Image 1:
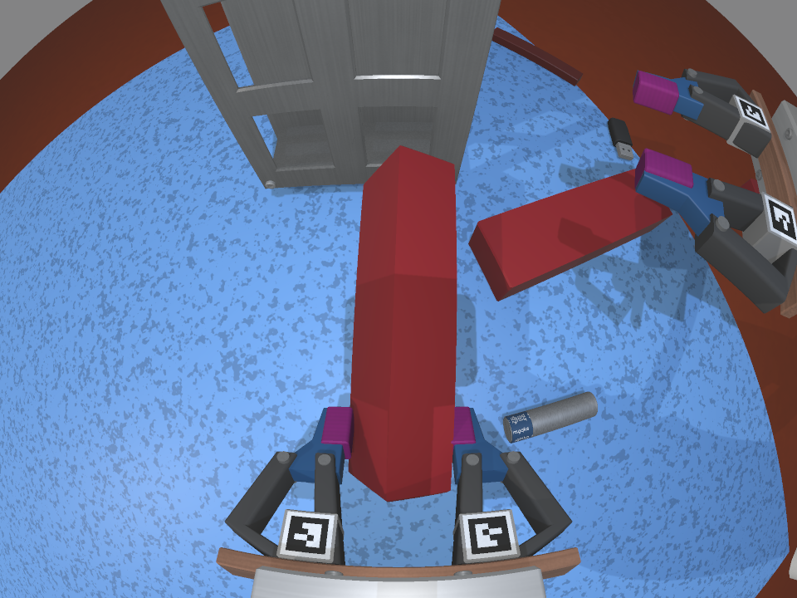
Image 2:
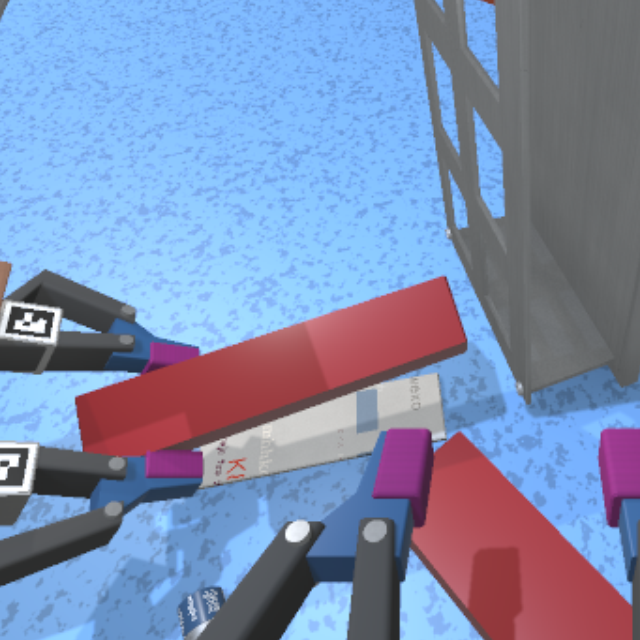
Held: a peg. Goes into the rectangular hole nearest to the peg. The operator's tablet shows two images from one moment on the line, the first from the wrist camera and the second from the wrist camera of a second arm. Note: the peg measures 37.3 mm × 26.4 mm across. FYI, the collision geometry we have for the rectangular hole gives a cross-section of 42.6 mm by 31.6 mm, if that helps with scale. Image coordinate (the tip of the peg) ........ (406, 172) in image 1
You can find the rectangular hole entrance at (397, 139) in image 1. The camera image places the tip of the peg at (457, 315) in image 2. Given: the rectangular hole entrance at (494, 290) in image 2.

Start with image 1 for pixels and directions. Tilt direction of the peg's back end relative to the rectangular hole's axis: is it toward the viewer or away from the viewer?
away

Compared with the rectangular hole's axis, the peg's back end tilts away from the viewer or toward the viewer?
away

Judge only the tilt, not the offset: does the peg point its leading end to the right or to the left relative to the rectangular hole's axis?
right

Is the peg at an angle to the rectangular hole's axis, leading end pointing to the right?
yes

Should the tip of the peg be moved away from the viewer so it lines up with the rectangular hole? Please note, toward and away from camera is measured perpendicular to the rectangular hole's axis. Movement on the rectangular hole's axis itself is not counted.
no

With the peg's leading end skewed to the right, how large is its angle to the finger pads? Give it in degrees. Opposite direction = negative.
2

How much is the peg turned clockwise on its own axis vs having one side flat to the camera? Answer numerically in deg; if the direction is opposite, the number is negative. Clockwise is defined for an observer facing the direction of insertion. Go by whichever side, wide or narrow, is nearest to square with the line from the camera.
28

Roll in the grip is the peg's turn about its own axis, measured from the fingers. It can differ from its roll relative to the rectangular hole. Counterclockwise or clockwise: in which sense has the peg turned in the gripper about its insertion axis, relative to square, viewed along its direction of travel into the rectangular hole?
Clockwise

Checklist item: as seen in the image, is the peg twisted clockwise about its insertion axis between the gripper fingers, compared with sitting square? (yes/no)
Yes

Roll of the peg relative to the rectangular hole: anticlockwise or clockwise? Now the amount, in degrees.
28° clockwise

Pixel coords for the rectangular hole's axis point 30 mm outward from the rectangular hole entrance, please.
(397, 192)

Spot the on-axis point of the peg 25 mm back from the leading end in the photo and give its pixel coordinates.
(404, 222)

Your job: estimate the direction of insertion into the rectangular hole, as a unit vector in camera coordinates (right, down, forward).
[0.00, -0.97, 0.26]

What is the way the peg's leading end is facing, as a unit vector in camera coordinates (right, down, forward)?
[0.04, -0.98, 0.19]

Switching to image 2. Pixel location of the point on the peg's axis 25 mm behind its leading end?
(397, 336)

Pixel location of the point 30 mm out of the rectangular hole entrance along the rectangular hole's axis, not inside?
(424, 313)

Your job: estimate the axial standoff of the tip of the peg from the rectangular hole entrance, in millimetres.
17.8

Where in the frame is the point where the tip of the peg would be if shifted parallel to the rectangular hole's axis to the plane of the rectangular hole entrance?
(498, 302)

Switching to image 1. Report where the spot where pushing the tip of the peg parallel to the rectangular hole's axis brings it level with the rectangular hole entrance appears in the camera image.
(406, 143)
